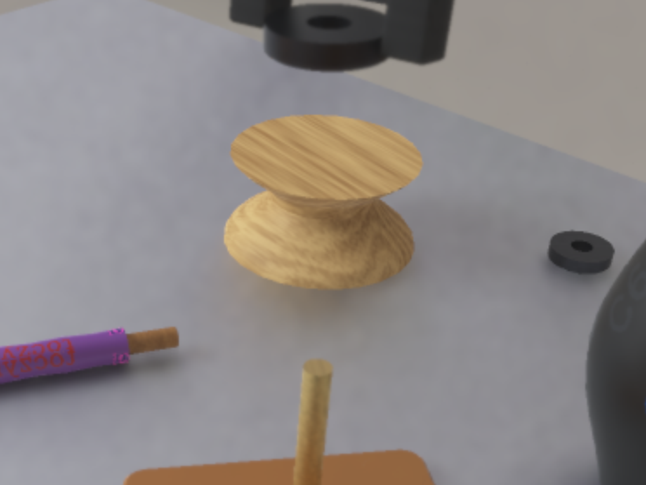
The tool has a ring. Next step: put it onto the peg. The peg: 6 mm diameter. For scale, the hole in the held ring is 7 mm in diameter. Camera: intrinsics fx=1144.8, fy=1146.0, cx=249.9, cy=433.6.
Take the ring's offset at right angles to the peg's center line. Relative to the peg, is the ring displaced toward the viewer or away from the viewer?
Toward the viewer

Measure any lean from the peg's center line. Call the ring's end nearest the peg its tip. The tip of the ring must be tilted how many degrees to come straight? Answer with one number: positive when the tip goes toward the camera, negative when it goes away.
-2°

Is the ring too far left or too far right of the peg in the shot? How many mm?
Left, 3 mm

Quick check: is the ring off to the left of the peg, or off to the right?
It's off to the left.

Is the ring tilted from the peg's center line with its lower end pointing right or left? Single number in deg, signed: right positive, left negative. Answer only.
+2

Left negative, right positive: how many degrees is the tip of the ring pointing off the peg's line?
2°

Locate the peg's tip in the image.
[318, 367]

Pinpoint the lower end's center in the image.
[327, 50]

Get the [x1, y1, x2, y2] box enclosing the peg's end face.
[303, 358, 332, 376]

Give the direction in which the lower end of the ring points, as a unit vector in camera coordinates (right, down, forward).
[-0.01, 0.80, 0.60]

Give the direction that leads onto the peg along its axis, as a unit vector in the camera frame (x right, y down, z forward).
[-0.04, 0.78, 0.63]

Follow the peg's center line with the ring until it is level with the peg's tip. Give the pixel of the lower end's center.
[298, 407]

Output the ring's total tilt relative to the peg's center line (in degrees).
3
